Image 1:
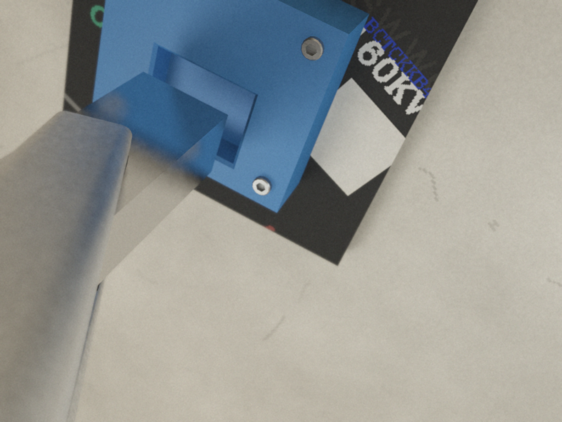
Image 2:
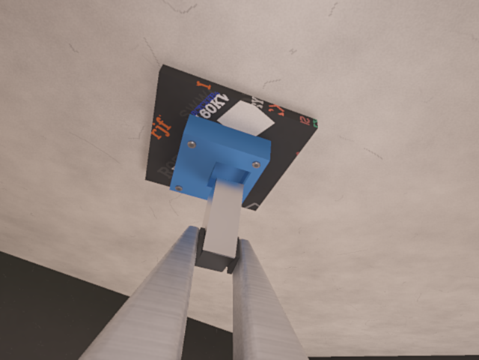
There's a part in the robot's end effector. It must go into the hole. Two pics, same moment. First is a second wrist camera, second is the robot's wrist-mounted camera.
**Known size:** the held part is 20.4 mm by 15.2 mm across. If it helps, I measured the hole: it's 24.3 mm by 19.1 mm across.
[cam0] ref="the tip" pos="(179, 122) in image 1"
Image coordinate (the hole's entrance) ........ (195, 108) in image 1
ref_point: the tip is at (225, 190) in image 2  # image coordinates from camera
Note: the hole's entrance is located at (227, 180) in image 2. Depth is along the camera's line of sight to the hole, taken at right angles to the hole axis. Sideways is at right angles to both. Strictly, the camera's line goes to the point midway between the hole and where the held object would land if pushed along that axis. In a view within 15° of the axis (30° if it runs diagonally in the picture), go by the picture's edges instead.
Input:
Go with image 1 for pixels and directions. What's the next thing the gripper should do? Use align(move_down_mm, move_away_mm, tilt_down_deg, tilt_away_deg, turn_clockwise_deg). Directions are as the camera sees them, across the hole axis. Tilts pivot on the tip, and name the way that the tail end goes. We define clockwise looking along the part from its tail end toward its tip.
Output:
align(-0.2, 0.2, 0, 0, 0)
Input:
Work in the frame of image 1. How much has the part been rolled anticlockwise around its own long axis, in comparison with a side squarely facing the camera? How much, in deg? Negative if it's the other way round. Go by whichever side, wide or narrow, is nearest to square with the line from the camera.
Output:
31
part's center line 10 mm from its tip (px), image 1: (154, 141)
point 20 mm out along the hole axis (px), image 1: (146, 146)
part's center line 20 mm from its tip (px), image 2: (220, 221)
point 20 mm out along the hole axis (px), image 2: (222, 209)
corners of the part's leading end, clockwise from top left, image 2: (217, 176), (243, 184), (232, 203), (208, 196)
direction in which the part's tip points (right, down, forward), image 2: [0.10, -0.78, 0.62]
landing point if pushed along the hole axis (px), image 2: (227, 180)
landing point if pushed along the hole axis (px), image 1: (196, 108)
